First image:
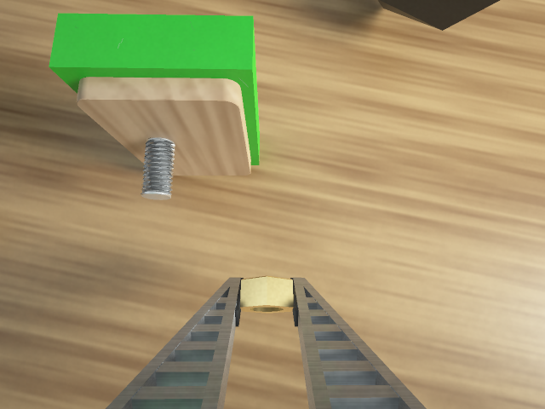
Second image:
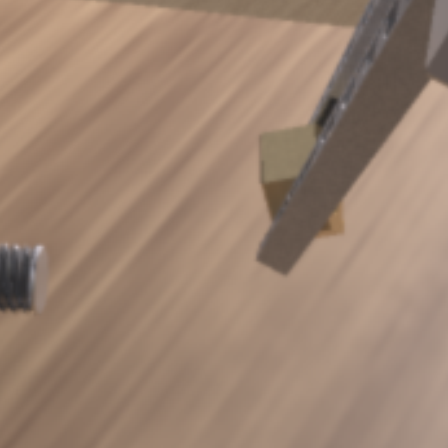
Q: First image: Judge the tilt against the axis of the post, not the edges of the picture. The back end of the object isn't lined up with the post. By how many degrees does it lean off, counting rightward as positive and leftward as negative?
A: -3°

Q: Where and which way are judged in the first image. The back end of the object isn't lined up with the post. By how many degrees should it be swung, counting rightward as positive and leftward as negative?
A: +3°

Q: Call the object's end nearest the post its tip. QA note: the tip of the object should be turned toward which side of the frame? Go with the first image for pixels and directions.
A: Left

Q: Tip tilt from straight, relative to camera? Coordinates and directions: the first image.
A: 14° away from the camera.

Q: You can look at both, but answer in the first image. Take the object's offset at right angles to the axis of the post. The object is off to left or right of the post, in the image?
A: Right
